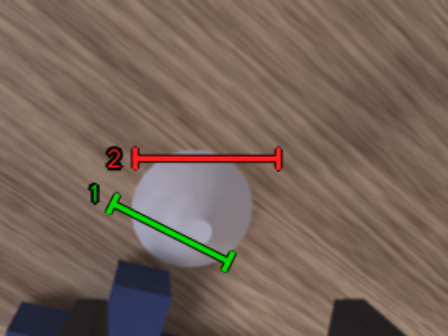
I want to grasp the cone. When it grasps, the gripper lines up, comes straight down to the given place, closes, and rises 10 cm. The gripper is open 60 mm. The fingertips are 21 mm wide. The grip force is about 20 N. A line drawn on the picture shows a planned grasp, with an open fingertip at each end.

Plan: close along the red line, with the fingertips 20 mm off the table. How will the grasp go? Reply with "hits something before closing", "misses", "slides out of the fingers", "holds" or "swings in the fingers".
misses
